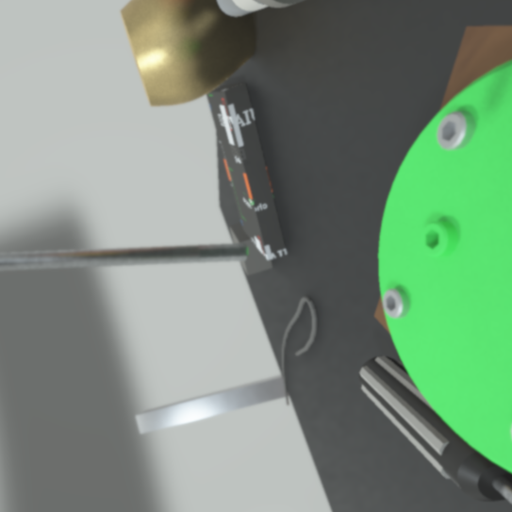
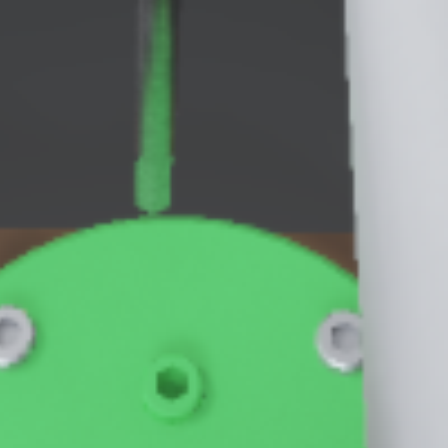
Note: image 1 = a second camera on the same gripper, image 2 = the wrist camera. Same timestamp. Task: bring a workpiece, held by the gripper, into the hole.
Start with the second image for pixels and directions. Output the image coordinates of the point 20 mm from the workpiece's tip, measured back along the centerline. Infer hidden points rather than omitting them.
(156, 89)
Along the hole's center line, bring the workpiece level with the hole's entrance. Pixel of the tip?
(148, 356)
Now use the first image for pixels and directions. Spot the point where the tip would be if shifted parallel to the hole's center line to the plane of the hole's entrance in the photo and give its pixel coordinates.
(418, 244)
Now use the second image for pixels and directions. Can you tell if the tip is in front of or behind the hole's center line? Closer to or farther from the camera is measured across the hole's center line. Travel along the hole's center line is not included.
behind
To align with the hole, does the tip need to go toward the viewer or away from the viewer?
toward
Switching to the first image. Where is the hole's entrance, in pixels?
(432, 239)
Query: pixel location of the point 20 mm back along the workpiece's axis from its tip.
(149, 255)
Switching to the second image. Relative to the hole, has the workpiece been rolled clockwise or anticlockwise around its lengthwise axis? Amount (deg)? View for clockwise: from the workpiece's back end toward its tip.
0°
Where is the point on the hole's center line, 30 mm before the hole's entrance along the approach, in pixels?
(178, 253)
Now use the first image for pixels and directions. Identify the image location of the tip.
(245, 251)
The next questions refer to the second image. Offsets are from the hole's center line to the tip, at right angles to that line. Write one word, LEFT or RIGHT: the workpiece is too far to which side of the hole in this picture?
LEFT
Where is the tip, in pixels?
(153, 198)
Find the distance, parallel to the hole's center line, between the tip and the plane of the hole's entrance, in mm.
35 mm
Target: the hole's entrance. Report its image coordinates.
(172, 383)
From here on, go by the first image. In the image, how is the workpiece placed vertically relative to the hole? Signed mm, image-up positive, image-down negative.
-1 mm
